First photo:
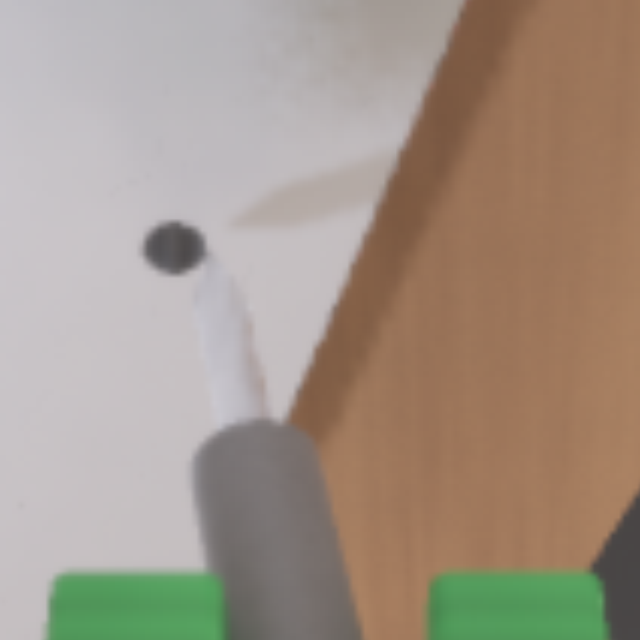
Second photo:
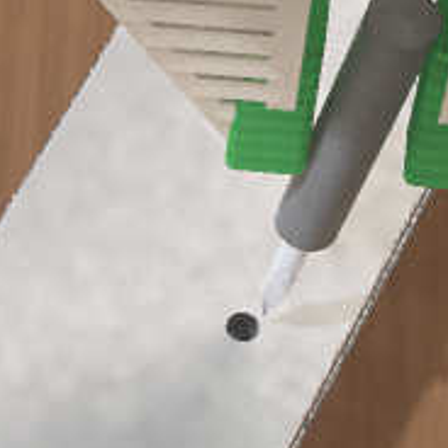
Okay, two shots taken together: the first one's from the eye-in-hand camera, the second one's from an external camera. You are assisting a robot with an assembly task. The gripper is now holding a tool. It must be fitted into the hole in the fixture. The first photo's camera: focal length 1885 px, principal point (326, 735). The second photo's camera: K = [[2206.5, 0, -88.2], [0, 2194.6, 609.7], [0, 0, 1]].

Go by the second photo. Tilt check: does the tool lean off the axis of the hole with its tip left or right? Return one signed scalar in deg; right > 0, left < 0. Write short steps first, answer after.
Tip at (264, 312)
50 mm back along its center line: (369, 90)
If it were straight, that would be at (332, 89)
The difference has a component of 36.0 px right
At about 8.93 px/mm, that's 36.0 / 8.93 = 4.0 mm
Its rear end leans asin(4.0 / 50) = 5° that way, so its tip points left
Final answer: -5

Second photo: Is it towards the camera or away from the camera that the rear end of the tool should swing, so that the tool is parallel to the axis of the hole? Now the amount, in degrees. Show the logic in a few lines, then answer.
If it were straight, the tool would be seen about 31° from end-on
It's seen about 33° from end-on
Its rear end leans 33 - 31 = 2° away from the camera, so its tip points towards the camera
Final answer: 2° towards

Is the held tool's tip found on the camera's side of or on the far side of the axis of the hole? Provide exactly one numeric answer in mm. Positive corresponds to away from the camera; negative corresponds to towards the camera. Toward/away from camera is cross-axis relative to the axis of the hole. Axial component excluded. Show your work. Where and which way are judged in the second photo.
The second photo: tip at (264, 312), hole at (242, 327)
The first photo: tip at (209, 254), hole at (174, 248)
Let g be the gap along the axis, d the offset away from the second photo's camera, and s the offset to the right in the second photo
s ≈ 2.2 mm
In the second photo it looks 2.6 mm out along the axis: 0.51 g + 0.86 d - 0.01 s = 2.6
In the first photo it looks 0.4 mm out along the axis: 0.61 g - 0.79 d + 0.1 s = 0.4
Solving: g = 2.4 mm, d = 1.6 mm
Final answer: 1.6

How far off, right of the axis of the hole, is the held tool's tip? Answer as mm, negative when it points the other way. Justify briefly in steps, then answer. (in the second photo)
Tip at (264, 312), hole at (242, 327)
Gap along the axis ≈ 2.4 mm
Pushed straight in, it lands at (261, 321)
Its miss has a component of 16.8 px right
Scale that way ≈ 7.47 px/mm
Offset = 16.8 / 7.47 = 2.2 mm
Final answer: 2.2

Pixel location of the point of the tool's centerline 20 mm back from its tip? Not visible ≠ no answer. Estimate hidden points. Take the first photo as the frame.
(249, 446)

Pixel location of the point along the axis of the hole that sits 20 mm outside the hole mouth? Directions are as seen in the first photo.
(184, 441)

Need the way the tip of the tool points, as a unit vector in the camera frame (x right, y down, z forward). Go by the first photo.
[-0.16, -0.77, 0.62]

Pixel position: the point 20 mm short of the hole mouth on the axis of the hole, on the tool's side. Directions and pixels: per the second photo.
(265, 248)

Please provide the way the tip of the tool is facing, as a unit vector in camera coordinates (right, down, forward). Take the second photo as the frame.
[-0.09, 0.38, 0.92]

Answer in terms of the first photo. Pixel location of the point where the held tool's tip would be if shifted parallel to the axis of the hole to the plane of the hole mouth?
(208, 232)

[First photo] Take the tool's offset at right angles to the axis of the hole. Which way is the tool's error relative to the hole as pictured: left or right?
Right

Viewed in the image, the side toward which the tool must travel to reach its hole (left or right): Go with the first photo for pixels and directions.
Left
